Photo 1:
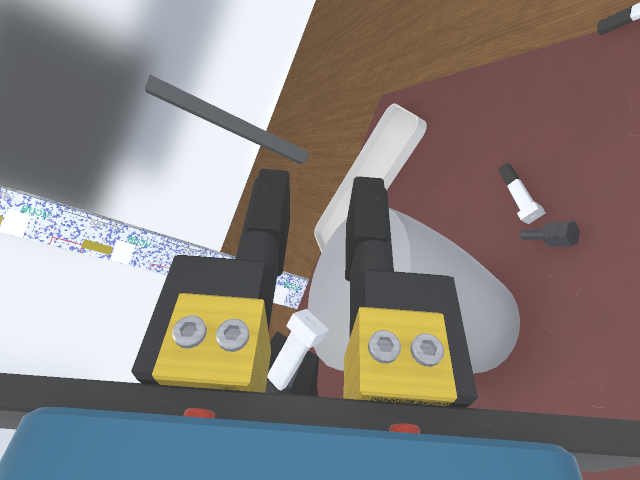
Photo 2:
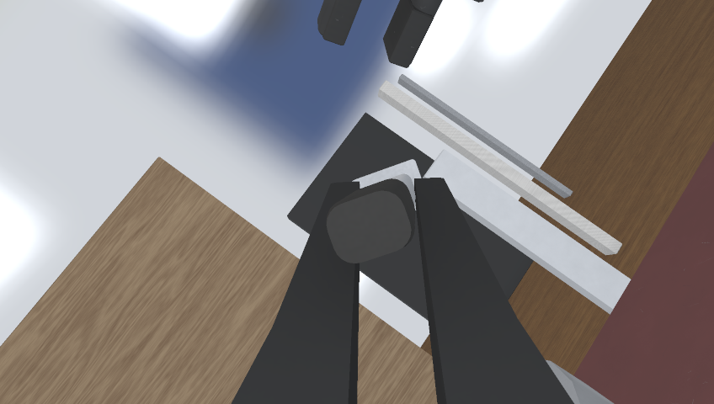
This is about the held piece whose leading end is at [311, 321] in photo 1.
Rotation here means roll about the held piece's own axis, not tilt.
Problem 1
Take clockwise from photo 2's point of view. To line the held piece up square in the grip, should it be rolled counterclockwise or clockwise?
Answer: clockwise
